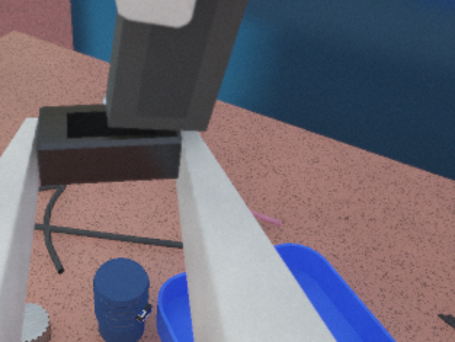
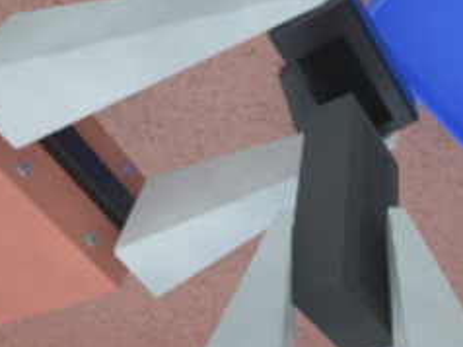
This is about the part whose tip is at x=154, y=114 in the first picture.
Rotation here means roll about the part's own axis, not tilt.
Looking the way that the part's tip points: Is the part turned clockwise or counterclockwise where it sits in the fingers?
counterclockwise
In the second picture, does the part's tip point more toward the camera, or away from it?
away
